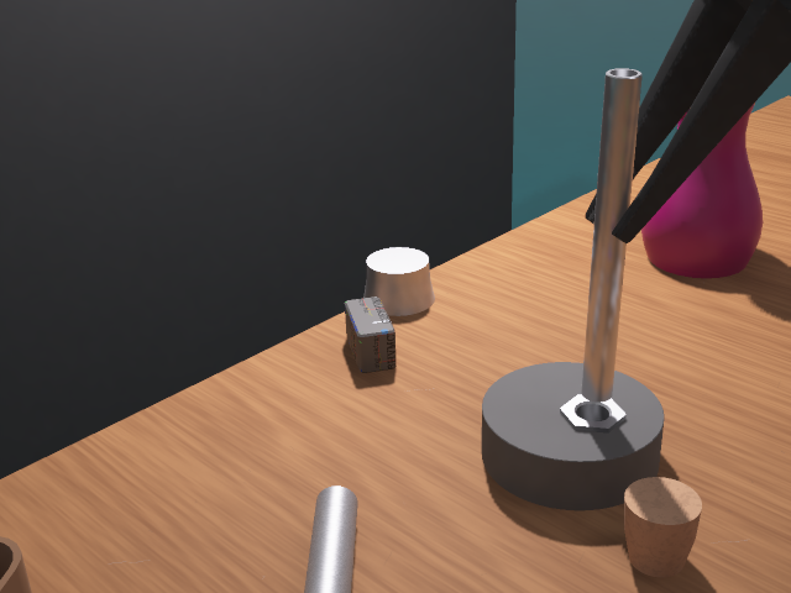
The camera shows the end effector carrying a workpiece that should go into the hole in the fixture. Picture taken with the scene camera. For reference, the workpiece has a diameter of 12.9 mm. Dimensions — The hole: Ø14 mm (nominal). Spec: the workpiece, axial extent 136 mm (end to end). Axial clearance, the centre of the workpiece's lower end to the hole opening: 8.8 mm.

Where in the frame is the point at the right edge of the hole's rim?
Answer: [609, 412]

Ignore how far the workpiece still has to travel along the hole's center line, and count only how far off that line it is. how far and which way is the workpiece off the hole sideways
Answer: 1 mm right

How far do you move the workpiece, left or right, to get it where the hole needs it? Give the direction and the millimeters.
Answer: 1 mm left

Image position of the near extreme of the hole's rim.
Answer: [592, 420]

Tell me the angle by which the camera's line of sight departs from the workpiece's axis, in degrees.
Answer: 57.0°

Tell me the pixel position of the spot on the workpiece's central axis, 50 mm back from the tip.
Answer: [605, 288]

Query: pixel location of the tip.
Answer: [596, 393]

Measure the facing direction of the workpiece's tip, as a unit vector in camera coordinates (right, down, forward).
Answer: [0.02, 0.88, 0.47]

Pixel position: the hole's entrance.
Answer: [592, 411]

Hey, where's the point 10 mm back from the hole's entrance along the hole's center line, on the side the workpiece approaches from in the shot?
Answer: [594, 391]

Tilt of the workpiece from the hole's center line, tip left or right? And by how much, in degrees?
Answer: Left, 0.7°

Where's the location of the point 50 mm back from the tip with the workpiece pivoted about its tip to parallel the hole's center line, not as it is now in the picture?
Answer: [604, 287]
